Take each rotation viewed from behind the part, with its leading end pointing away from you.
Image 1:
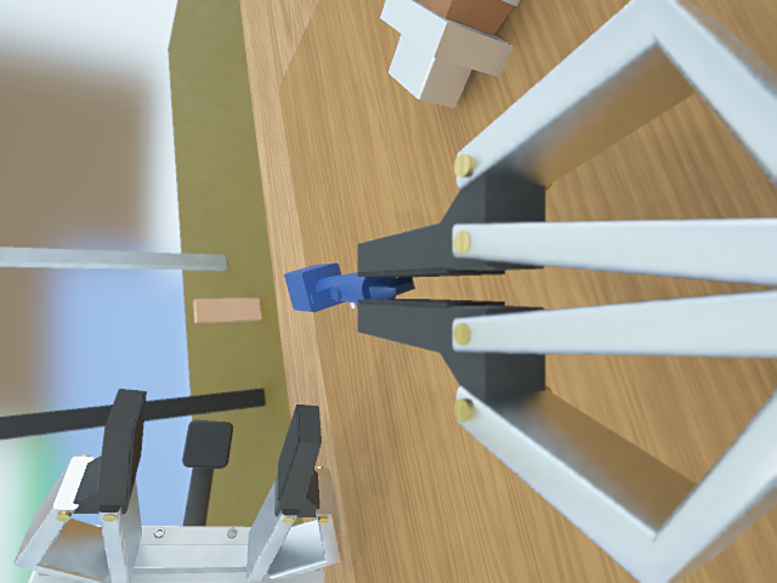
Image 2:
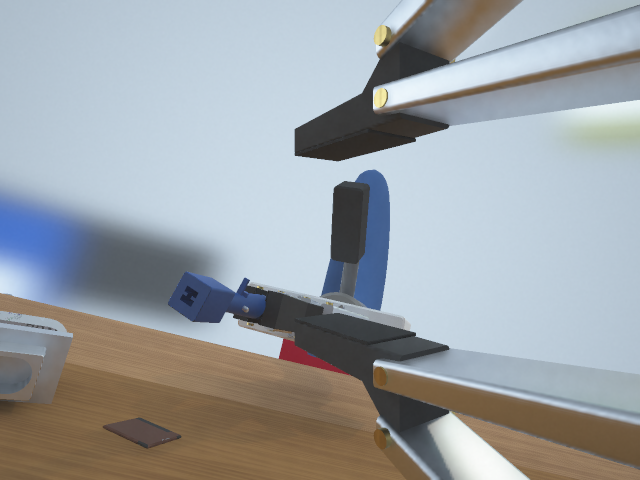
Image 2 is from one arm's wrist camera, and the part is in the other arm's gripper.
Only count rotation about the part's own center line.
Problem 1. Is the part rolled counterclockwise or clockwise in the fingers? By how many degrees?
counterclockwise, 16 deg
